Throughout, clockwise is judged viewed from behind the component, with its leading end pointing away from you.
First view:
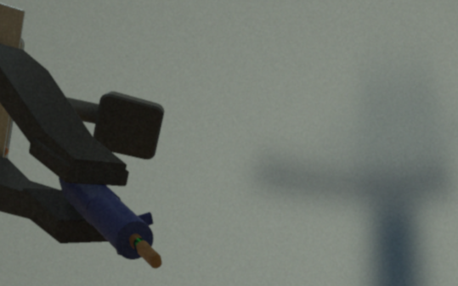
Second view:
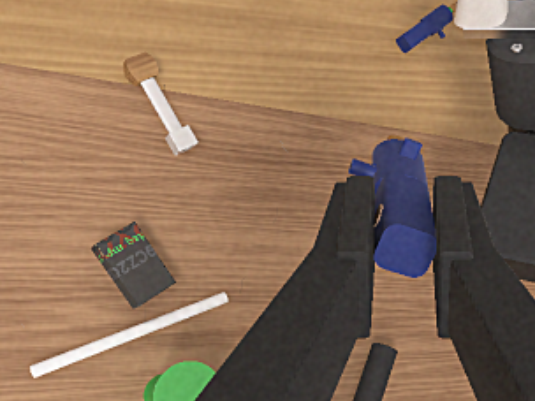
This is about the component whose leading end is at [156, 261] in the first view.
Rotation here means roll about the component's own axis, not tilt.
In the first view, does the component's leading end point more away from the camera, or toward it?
toward
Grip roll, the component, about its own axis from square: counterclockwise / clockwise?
clockwise
